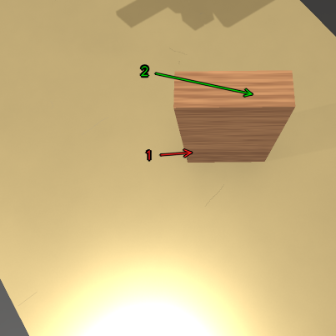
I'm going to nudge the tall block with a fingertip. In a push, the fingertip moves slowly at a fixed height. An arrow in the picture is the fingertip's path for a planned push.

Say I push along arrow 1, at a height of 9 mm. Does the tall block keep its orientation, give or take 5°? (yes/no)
yes
